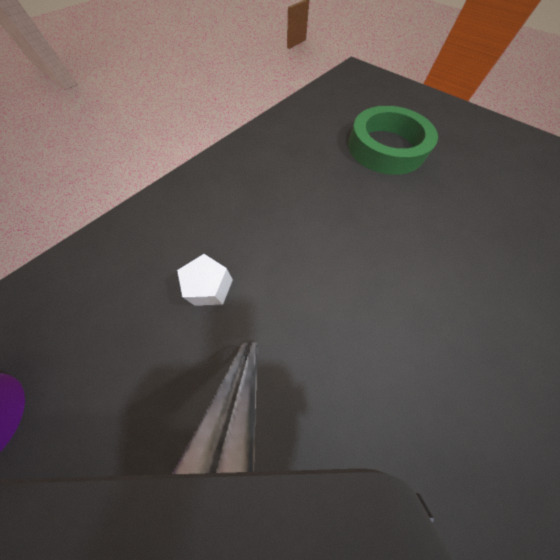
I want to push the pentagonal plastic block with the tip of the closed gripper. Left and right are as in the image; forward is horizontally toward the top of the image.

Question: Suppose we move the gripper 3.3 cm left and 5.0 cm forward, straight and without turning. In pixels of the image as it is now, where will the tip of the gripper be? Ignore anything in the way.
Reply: [216, 285]

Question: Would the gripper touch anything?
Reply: Yes

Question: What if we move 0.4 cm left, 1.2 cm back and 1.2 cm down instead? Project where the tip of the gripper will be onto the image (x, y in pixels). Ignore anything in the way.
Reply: [246, 361]

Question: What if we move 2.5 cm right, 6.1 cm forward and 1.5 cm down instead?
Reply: [281, 281]

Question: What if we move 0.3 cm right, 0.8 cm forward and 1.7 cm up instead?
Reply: [251, 331]

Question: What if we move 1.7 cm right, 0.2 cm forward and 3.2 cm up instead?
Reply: [269, 337]
